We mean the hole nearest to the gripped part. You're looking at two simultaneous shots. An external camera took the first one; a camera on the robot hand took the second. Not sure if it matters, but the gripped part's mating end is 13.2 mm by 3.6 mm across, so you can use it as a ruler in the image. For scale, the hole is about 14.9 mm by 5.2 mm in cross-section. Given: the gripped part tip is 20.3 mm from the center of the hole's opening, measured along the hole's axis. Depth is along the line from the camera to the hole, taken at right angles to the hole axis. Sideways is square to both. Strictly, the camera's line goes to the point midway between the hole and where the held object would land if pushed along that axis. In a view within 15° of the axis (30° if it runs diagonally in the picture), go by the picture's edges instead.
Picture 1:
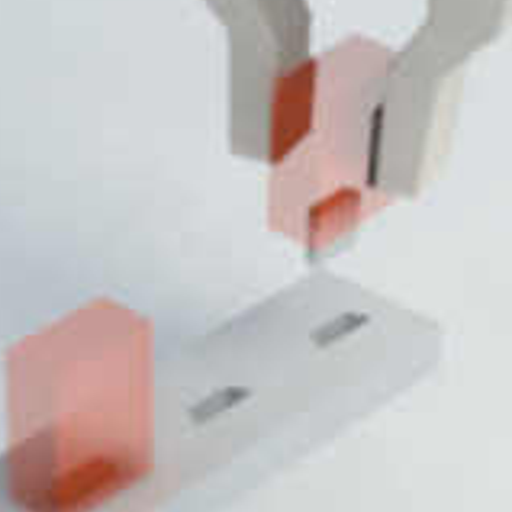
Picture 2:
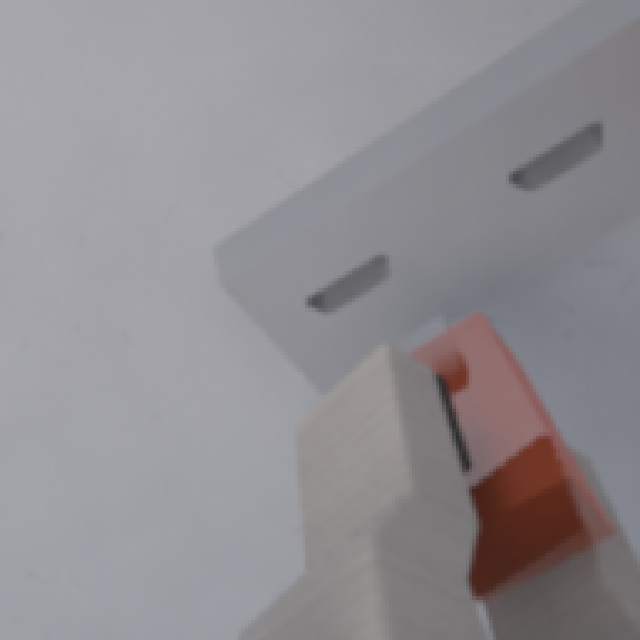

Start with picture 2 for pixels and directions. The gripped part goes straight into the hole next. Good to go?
Not yet. Swing the gripped part's tail end 3 degrees further from the camera, pivoting on its tip. Shift the gripped part 5 mm to the left and 2 mm further from the camera. Then guide it straight in.
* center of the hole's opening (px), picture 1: (337, 328)
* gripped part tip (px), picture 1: (329, 253)
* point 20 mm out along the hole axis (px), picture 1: (342, 242)
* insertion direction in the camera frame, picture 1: [0.03, 0.87, 0.49]
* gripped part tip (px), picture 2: (407, 346)
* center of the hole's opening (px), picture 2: (351, 286)
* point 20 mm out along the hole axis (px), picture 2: (379, 367)
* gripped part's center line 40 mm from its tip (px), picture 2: (496, 547)
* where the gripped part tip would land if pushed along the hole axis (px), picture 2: (376, 265)
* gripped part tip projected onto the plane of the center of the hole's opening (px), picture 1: (325, 340)
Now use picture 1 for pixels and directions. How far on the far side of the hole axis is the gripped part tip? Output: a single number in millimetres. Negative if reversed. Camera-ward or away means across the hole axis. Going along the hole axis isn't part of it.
-5
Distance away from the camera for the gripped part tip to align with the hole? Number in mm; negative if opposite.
5
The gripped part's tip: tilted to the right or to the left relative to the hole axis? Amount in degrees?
0 degrees
